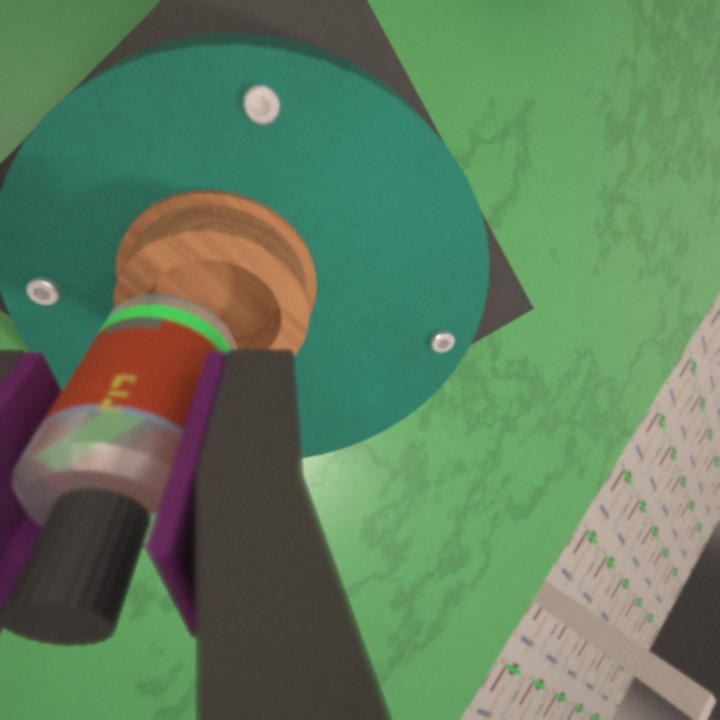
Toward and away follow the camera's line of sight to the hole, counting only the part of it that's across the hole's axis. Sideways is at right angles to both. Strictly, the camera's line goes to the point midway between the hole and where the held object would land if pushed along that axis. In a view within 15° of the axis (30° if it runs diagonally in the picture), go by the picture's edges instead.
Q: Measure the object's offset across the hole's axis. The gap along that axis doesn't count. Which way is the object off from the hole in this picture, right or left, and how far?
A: Left, 5.6 mm

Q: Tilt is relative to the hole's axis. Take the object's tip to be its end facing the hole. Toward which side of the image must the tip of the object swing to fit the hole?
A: Left

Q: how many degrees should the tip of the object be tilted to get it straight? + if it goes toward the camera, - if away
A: -2.0°
